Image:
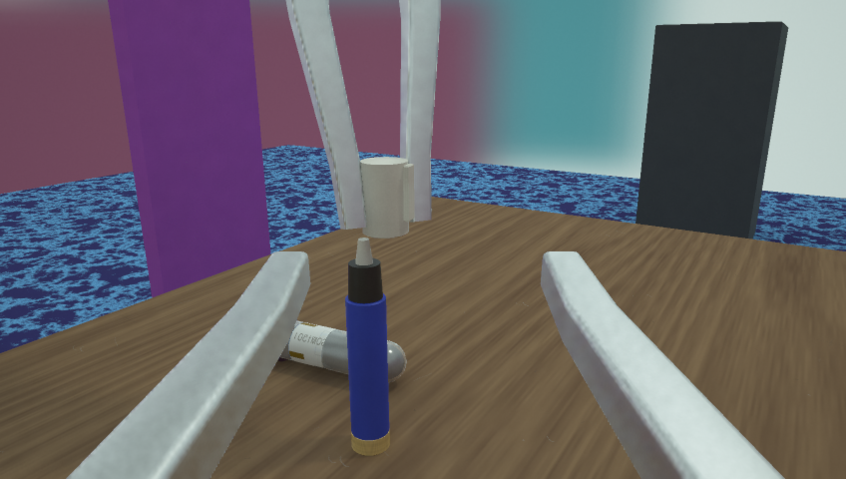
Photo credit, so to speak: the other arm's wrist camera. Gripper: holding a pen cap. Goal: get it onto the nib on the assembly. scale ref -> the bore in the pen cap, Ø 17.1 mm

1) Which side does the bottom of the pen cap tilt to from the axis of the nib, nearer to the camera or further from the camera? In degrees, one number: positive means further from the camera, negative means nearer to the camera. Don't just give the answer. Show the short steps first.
If it were straight, the pen cap would be seen about 74° from end-on
It's seen about 74° from end-on
Its top leans 74 - 74 = 0°
=> 0
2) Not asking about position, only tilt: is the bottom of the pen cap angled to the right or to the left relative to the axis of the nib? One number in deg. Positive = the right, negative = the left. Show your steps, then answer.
Bottom at (385, 231)
30 mm back along its center line: (384, 163)
If it were straight, that would be at (384, 163)
The difference has a component of 0.0 px to the right
At about 2.39 px/mm, that's 0.0 / 2.39 = 0.0 mm
Its top leans asin(0.0 / 30) = 0° that way
=> 0
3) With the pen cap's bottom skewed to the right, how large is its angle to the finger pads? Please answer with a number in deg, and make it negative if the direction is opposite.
0
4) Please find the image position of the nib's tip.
(363, 239)
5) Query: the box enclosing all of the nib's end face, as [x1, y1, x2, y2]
[358, 237, 368, 240]
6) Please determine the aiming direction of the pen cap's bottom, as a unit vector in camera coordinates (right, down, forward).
[0.00, 0.96, 0.29]
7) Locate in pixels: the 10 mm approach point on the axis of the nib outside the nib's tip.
(362, 217)
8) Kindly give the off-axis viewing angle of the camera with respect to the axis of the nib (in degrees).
73
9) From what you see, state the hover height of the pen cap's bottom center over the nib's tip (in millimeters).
3.5
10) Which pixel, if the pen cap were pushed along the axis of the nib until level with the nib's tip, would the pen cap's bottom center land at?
(385, 239)
